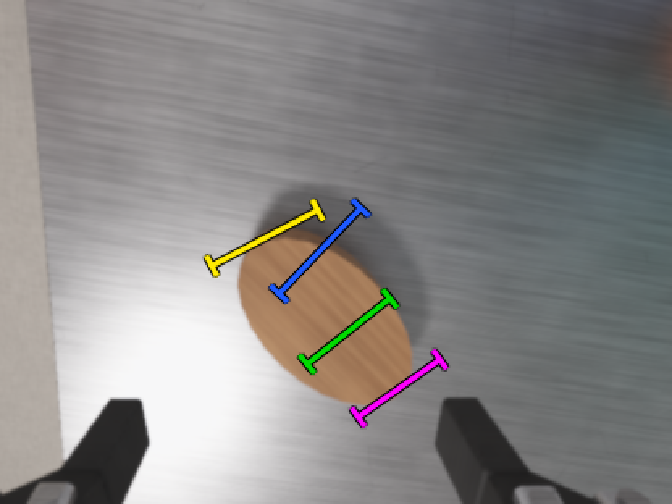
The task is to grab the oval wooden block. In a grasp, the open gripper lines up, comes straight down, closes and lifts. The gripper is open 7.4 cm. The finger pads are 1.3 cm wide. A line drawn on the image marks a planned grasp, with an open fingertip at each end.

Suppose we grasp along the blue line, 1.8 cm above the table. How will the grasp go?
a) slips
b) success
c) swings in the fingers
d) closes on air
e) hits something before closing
e
